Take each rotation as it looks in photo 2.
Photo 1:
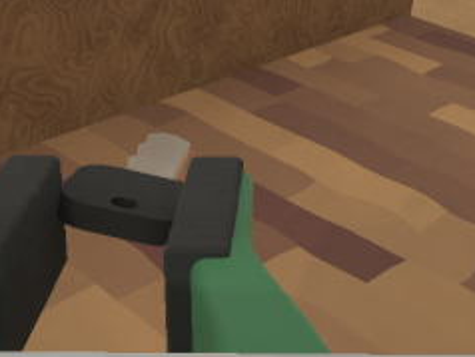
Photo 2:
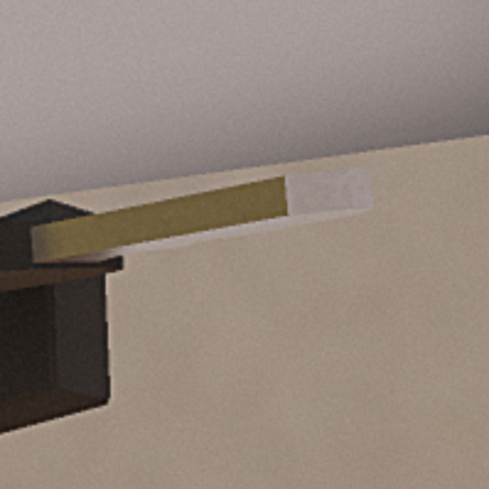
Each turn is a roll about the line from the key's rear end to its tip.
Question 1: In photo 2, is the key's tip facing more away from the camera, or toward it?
Toward
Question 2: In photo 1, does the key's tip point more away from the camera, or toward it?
Away
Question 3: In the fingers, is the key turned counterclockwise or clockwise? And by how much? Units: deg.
12.4° counterclockwise
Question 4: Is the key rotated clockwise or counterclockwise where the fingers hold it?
Counterclockwise
